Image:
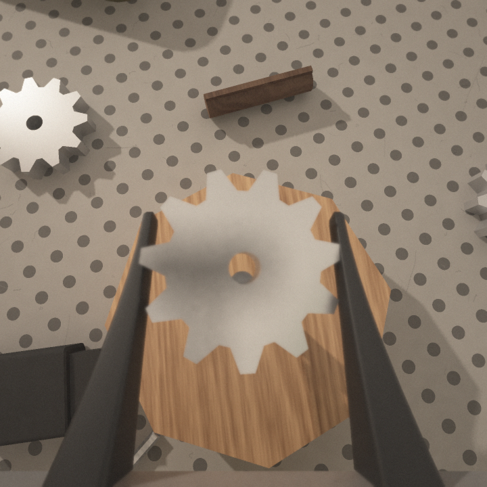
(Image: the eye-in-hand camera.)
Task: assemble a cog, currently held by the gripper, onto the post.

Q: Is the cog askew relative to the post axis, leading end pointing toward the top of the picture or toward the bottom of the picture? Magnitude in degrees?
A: 7° up
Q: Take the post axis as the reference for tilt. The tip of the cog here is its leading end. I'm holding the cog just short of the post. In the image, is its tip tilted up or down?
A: Up
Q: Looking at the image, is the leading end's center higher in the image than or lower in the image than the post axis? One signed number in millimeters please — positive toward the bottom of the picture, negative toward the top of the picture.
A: -3.4
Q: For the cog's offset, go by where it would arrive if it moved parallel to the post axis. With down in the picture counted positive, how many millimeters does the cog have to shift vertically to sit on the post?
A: 3.4 mm
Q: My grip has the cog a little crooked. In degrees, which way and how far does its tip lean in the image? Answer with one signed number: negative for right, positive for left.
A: 7°
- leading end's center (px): [241, 267]
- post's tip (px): [242, 283]
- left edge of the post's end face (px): [229, 283]
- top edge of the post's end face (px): [242, 271]
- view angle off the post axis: 4°
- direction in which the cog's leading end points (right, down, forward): [-0.12, 0.08, 0.99]
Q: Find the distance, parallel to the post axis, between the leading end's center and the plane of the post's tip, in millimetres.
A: Hard to tell when looking along the axis: roughly 0 to 10 mm. A look from the side would help.
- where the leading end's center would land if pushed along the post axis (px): [241, 269]
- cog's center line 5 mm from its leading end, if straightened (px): [240, 265]
